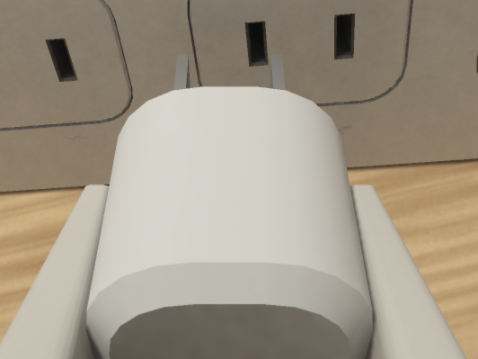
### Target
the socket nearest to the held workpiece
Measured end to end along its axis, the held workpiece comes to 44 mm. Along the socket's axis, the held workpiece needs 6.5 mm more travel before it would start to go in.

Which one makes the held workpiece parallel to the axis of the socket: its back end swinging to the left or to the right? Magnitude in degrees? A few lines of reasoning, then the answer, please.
Leading end at (229, 72)
30 mm back along its center line: (229, 241)
If it were straight, that would be at (229, 240)
The difference has a component of 0.3 px to the left
At about 9.35 px/mm, that's 0.3 / 9.35 = 0.0 mm
Its back end leans asin(0.0 / 30) = 0° that way
So: 0°
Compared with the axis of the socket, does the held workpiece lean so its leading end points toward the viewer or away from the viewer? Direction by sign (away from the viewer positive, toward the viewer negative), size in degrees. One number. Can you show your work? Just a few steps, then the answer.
Leading end at (229, 72)
30 mm back along its center line: (229, 241)
If it were straight, that would be at (229, 240)
The difference has a component of 1.7 px away from the viewer
At about 6.05 px/mm, that's 1.7 / 6.05 = 0.3 mm
Its back end leans asin(0.3 / 30) = 1° that way, so its leading end points toward the viewer
So: -1
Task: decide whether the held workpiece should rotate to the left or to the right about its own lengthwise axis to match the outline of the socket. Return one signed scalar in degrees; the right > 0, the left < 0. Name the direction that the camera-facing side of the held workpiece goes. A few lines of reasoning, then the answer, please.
Across its leading end, its midline runs from (178, 72) to (280, 72)
Matched to the socket, that would run from (179, 76) to (280, 68)
So it's rolled about 6° to the right
So: -6
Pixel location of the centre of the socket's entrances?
(300, 40)
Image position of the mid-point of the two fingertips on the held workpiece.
(229, 206)
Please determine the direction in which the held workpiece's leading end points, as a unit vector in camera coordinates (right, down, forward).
[0.00, -0.69, 0.73]
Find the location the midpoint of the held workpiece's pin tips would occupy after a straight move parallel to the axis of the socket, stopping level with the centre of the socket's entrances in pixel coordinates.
(229, 46)
